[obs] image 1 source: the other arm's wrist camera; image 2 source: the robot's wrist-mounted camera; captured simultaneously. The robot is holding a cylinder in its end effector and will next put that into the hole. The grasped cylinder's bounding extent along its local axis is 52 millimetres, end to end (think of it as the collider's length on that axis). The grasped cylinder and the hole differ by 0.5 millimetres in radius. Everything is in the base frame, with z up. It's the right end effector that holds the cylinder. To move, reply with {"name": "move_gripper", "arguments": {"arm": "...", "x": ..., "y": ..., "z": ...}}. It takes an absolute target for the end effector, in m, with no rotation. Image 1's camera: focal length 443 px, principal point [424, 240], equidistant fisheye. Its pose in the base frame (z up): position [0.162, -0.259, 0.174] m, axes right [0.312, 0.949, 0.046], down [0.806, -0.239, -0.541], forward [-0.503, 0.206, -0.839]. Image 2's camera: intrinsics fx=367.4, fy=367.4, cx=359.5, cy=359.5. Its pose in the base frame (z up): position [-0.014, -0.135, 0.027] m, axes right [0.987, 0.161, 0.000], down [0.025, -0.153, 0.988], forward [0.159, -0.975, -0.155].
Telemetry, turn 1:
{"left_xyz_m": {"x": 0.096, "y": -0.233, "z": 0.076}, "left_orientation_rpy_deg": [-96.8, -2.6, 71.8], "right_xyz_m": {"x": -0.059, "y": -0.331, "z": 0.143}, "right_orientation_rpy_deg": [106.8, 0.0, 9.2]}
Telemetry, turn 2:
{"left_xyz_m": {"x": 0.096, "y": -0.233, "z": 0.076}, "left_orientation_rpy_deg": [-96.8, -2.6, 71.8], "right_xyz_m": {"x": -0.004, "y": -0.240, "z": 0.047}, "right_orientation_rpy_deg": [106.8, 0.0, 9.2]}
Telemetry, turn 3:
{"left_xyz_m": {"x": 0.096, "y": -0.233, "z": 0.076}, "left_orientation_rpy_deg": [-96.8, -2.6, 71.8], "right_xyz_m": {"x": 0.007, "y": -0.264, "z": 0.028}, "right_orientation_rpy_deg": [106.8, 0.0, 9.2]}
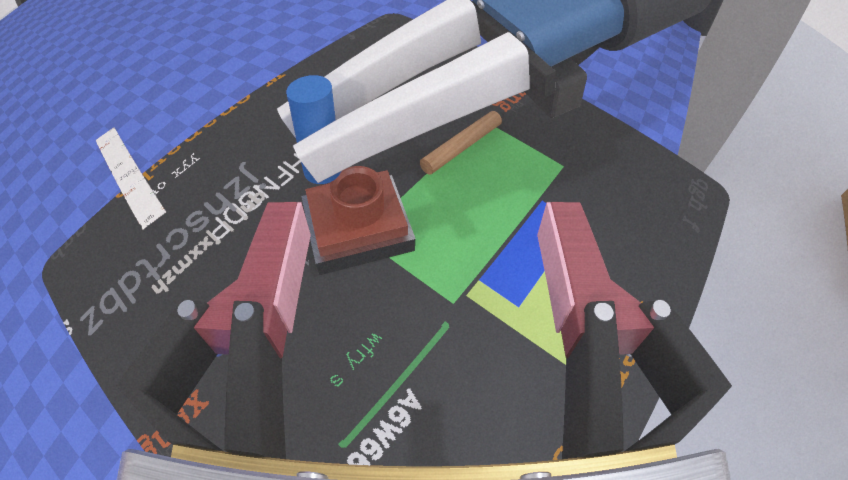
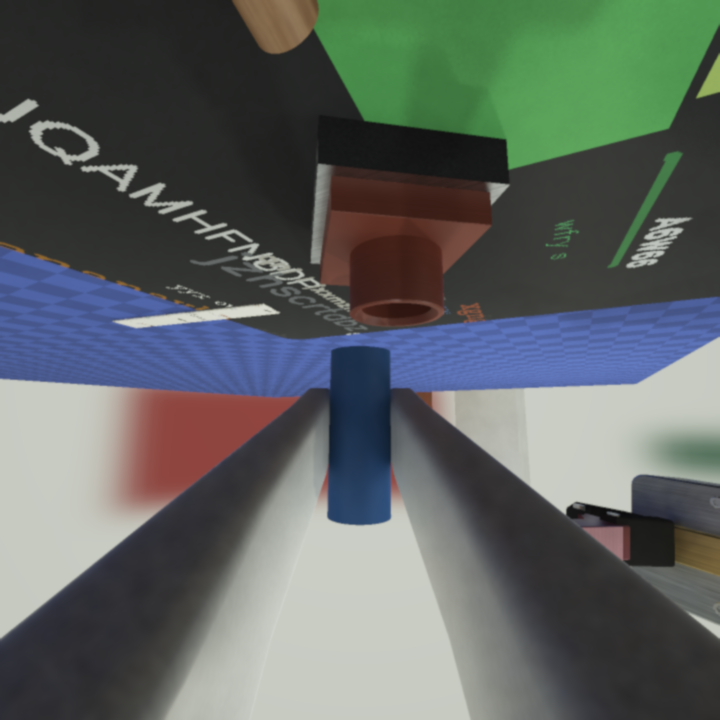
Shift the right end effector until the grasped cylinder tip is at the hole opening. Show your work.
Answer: Now at {"x": 0.007, "y": -0.264, "z": 0.028}
Move by {"x": 0.008, "y": 0.015, "z": -0.009}
x: 0.007 + 0.008 = 0.015
y: -0.264 + 0.015 = -0.249
z: 0.028 - 0.009 = 0.019
=> {"name": "move_gripper", "arguments": {"arm": "right", "x": 0.015, "y": -0.249, "z": 0.019}}
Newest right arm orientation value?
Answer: [106.8, 0.0, 9.2]
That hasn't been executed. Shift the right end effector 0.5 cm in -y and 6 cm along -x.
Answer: {"name": "move_gripper", "arguments": {"arm": "right", "x": -0.053, "y": -0.269, "z": 0.028}}
